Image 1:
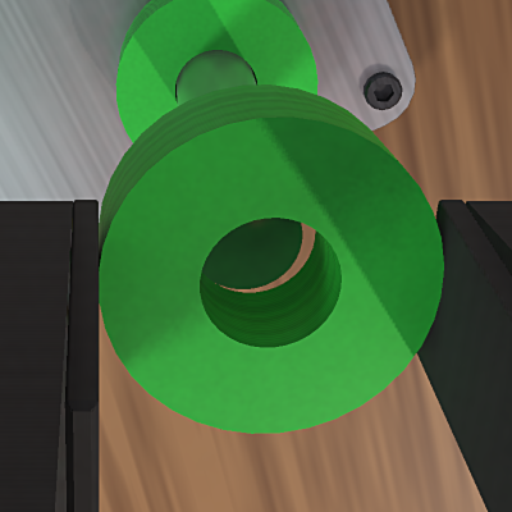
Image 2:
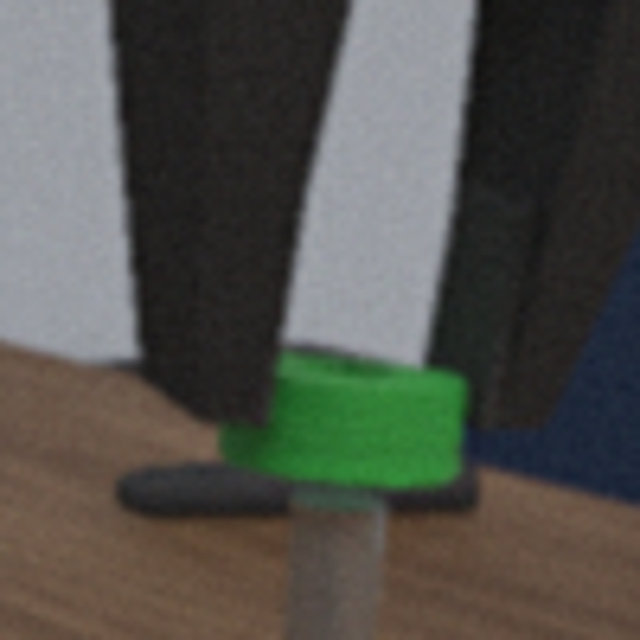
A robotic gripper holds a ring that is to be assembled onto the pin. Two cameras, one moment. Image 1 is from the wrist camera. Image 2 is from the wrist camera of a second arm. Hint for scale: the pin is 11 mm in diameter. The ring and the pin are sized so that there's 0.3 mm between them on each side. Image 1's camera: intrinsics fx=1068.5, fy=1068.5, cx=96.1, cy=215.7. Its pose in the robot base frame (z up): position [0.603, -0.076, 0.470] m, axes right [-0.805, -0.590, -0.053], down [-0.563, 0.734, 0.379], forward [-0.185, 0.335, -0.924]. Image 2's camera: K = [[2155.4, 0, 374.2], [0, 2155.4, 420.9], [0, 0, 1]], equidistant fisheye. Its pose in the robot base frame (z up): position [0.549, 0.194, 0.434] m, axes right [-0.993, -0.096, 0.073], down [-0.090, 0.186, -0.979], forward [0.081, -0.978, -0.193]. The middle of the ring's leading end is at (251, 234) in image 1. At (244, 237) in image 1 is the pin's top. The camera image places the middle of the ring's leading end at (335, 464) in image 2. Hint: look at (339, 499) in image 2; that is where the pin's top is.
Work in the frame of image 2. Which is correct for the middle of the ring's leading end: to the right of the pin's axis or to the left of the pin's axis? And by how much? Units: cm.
0.1 cm left
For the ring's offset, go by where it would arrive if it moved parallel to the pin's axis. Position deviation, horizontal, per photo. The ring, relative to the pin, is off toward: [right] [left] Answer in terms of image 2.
Left
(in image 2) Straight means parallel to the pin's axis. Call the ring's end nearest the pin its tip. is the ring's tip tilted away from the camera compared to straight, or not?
no
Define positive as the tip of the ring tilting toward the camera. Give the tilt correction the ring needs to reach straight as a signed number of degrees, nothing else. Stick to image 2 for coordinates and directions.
-3
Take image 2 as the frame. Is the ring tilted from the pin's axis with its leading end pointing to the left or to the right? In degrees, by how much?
2 degrees left
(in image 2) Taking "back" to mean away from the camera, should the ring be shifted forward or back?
forward
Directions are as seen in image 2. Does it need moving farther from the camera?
No.
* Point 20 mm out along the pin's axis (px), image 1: (263, 339)
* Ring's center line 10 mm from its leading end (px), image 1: (268, 278)
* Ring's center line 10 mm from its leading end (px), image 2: (344, 379)
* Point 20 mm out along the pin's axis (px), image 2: (351, 329)
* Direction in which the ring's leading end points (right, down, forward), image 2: [-0.10, 0.99, 0.14]
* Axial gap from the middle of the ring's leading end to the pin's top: 0.4 cm
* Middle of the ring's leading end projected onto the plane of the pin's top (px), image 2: (333, 495)
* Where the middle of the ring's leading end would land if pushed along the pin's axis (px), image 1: (248, 218)
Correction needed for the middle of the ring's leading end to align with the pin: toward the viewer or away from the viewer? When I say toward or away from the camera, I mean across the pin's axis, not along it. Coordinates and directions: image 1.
Away
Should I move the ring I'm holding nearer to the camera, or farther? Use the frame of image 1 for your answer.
I should move it farther.
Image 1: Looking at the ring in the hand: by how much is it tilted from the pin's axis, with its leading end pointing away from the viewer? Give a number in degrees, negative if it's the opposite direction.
1
